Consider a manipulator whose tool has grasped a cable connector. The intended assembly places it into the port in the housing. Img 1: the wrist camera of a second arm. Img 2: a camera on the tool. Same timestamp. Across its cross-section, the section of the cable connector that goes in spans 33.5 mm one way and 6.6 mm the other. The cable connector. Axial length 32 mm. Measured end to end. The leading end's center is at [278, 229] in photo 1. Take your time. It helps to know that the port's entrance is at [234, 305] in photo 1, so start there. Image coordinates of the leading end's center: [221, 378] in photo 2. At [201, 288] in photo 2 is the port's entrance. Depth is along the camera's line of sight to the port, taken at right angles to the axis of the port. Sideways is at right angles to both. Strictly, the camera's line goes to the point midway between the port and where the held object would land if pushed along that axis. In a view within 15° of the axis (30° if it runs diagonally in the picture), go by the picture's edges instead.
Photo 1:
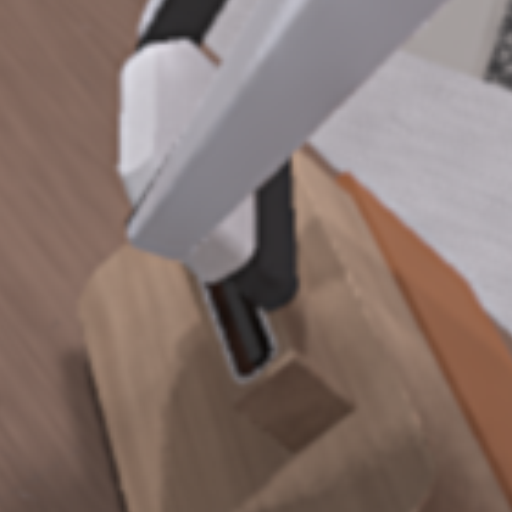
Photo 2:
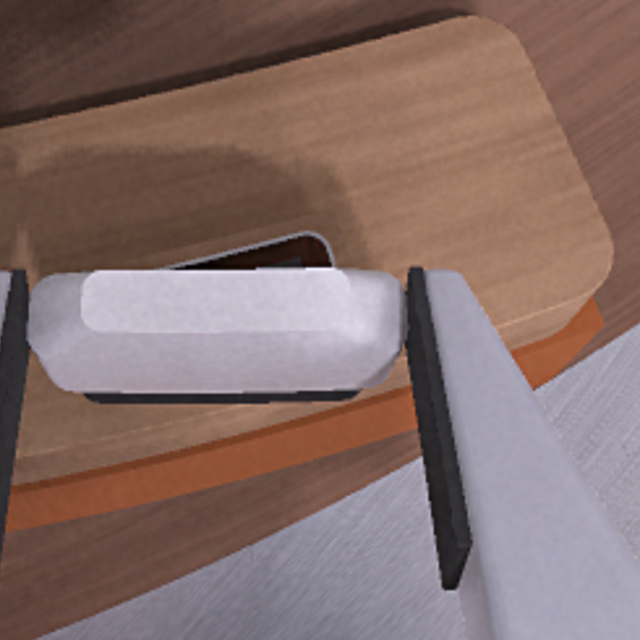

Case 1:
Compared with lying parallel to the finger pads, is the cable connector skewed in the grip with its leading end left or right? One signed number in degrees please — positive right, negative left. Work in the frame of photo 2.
+1

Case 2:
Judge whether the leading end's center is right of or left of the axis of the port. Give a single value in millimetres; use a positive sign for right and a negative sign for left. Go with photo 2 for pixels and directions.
+1.8

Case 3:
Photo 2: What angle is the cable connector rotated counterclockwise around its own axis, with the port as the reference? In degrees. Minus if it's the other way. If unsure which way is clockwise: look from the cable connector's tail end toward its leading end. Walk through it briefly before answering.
Across its leading end, its midline runs from [80, 376] to [363, 373]
Matched to the port, that would run from [83, 411] to [356, 340]
So it's rolled about 15° clockwise
Answer: -15

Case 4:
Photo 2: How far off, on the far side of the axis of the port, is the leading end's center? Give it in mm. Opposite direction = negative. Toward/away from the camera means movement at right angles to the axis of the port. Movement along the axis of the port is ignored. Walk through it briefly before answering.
Photo 2: leading end at [221, 378], port at [201, 288]
Photo 1: leading end at [278, 229], port at [234, 305]
Let g be the gap along the axis, d the offset away from photo 2's camera, and s the offset to the right in photo 2
s ≈ 1.8 mm
In photo 2 it looks -11.1 mm out along the axis: 0.31 g + 0.95 d - 0.02 s = -11.1
In photo 1 it looks 2.5 mm out along the axis: 0.83 g + 0.27 d + 0.48 s = 2.5
Solving: g = 6.4 mm, d = -13.7 mm
Answer: -13.7

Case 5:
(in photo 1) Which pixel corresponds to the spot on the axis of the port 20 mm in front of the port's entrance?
[148, 235]

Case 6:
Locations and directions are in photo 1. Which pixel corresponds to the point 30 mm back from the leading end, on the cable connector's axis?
[145, 114]

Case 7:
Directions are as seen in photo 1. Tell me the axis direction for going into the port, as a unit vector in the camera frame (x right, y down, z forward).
[0.75, 0.50, 0.44]

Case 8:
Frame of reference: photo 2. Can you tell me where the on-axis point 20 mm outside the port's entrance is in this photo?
[198, 234]

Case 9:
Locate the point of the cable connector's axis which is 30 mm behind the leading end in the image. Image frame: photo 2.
[216, 305]

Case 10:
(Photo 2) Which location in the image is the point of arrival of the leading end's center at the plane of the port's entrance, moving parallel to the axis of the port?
[221, 390]

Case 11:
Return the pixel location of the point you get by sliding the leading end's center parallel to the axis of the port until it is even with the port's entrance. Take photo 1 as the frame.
[305, 252]

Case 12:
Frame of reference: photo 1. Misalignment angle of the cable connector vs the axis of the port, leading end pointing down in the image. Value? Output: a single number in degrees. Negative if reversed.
0
